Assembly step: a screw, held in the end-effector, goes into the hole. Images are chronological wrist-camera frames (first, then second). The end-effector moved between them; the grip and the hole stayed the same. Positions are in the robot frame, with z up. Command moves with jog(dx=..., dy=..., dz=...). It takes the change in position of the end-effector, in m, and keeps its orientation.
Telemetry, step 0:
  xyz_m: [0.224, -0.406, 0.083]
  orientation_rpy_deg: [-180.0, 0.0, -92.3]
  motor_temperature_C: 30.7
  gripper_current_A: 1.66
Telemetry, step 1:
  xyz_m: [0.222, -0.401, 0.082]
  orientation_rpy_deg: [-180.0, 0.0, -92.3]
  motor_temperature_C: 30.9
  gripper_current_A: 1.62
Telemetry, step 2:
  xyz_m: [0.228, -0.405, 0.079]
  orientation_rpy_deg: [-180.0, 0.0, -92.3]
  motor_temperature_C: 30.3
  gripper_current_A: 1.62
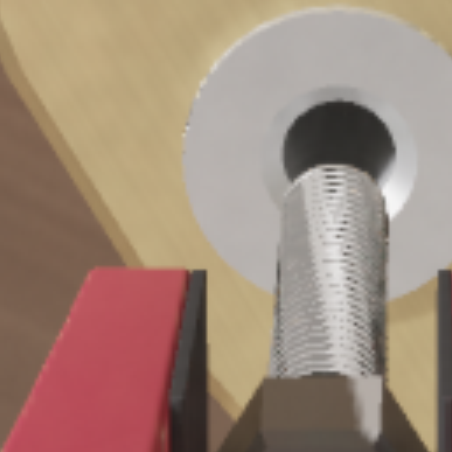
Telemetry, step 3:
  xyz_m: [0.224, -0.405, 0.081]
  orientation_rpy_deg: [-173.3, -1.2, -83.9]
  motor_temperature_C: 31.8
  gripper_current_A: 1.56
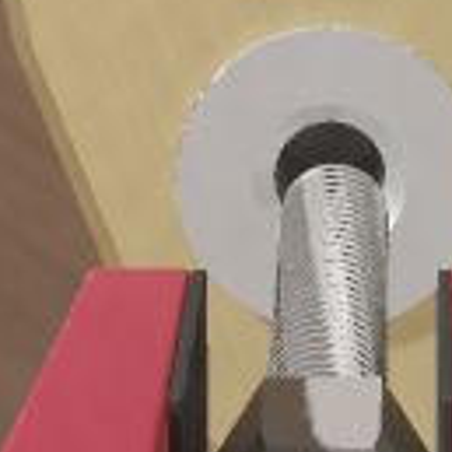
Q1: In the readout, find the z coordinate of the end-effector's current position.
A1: 0.081
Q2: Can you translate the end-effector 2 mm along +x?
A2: jog(dx=0.002, dy=0.000, dz=0.000)
